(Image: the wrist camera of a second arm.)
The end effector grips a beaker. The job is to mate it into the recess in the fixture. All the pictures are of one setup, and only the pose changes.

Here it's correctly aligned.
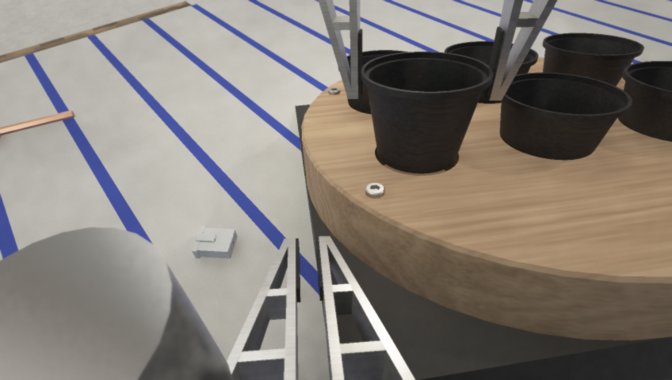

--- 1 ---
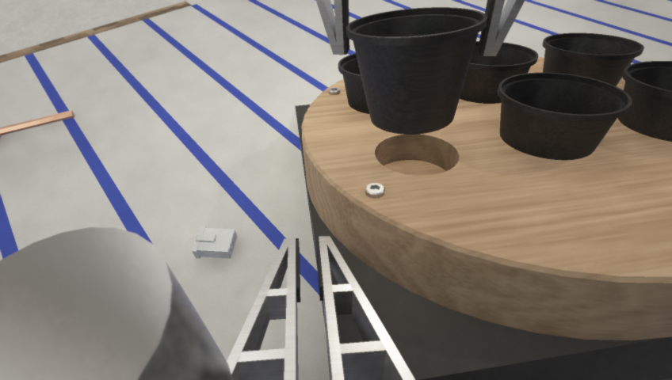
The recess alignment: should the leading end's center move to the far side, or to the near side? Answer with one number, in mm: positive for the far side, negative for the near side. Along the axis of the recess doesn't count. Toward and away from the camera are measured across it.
0
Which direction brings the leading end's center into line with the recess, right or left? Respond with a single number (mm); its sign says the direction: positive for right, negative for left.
3
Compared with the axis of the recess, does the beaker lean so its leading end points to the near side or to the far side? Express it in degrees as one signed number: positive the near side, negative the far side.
0
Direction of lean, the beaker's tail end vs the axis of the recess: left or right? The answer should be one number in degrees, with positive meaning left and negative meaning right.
3
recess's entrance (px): (416, 152)
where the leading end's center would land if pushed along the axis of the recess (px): (408, 152)

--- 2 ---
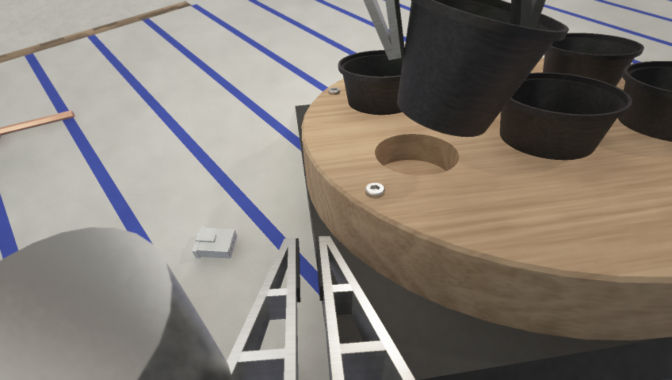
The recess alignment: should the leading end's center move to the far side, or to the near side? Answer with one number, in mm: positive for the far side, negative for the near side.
10
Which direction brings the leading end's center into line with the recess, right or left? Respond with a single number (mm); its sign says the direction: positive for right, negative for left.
-7
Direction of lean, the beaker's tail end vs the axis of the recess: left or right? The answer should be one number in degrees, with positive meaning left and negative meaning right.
-14
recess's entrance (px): (416, 152)
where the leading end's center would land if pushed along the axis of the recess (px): (433, 169)

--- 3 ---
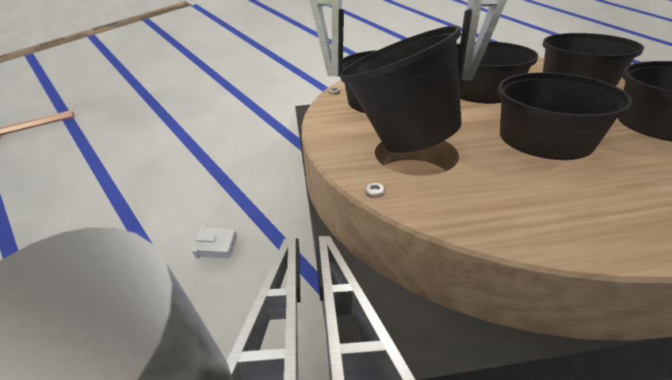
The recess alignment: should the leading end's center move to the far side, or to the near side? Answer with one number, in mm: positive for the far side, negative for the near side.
-3
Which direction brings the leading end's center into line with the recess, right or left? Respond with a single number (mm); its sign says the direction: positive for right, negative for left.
-1
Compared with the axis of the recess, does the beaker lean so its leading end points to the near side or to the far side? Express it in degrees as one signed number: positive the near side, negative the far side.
4
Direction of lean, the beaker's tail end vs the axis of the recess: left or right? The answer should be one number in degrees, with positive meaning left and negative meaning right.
21
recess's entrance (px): (416, 152)
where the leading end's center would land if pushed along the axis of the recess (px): (419, 148)

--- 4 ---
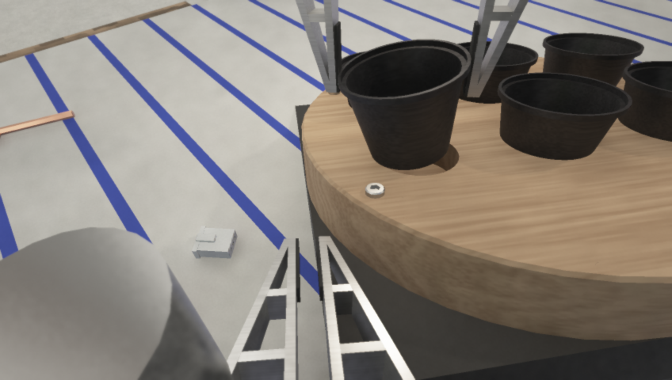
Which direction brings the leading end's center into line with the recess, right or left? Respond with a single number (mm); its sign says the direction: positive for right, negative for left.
3
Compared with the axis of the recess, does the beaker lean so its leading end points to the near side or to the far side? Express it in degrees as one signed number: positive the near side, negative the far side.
-7
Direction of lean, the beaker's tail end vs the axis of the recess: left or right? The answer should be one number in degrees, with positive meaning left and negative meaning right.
8
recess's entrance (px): (416, 152)
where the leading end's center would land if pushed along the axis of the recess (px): (408, 152)

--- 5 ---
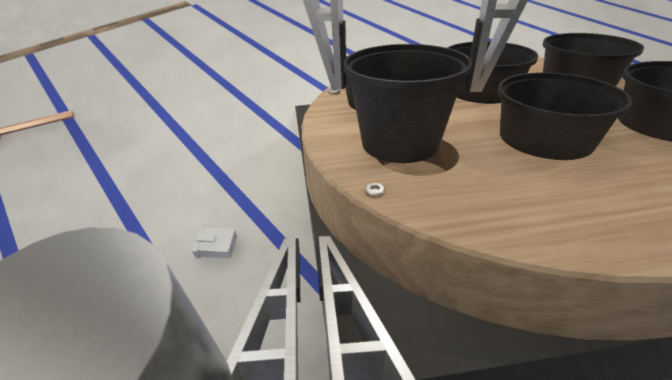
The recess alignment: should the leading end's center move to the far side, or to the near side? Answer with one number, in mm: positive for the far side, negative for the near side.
-3
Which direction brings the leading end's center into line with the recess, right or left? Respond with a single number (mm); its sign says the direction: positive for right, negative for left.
6
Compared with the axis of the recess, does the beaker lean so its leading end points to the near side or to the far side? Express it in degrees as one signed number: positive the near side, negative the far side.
0
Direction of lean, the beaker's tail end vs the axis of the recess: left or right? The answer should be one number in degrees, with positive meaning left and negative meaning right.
0
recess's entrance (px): (416, 152)
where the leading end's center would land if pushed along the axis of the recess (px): (399, 148)
